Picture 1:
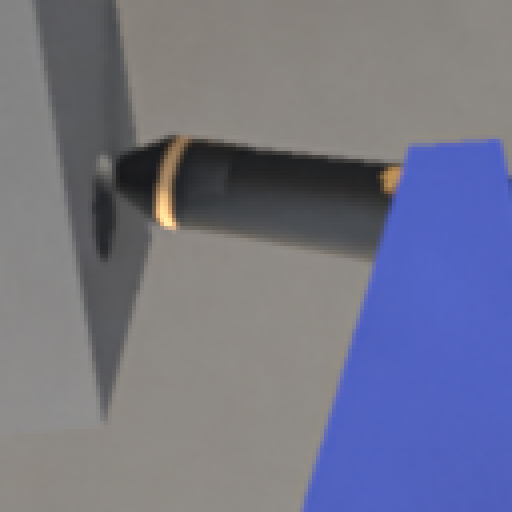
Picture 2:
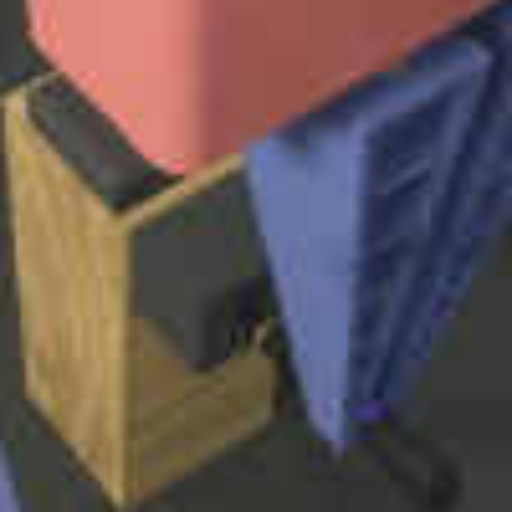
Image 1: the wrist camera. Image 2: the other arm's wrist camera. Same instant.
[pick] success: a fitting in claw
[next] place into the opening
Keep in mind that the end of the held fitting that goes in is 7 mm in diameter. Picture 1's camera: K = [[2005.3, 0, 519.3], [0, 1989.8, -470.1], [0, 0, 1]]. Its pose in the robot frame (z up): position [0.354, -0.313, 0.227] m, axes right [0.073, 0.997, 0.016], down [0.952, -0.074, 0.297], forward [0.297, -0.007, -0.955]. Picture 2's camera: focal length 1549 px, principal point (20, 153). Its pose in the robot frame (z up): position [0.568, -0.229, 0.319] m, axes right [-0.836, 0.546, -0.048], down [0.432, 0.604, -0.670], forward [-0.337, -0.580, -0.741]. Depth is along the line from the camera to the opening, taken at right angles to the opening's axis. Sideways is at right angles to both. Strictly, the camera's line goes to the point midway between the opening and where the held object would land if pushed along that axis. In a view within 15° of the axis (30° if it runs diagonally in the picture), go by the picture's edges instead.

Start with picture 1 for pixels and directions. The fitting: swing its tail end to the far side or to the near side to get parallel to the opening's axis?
Far side
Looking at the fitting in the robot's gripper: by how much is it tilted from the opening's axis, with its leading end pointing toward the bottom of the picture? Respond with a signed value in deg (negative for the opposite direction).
-11.5
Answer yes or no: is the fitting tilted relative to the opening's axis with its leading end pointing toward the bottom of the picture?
No
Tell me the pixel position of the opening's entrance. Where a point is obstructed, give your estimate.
(104, 207)
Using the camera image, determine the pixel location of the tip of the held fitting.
(121, 172)
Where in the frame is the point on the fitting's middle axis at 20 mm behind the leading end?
(356, 208)
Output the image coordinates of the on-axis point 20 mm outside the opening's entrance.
(356, 189)
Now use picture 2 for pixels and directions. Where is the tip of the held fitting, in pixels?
(257, 321)
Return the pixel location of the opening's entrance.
(256, 304)
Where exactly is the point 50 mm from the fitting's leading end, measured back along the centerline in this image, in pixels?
(439, 490)
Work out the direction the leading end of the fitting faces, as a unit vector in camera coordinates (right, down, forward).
[-0.46, -0.45, 0.77]
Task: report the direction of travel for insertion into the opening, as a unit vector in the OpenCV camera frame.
[-0.55, -0.60, 0.58]
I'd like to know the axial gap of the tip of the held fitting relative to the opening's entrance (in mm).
0.5 mm
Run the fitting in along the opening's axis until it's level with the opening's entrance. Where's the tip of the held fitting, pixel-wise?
(255, 319)
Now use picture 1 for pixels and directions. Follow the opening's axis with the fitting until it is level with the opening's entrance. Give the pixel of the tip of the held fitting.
(114, 173)
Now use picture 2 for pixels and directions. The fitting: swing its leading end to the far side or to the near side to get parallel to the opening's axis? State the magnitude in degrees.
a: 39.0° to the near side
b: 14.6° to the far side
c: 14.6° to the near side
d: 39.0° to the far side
c
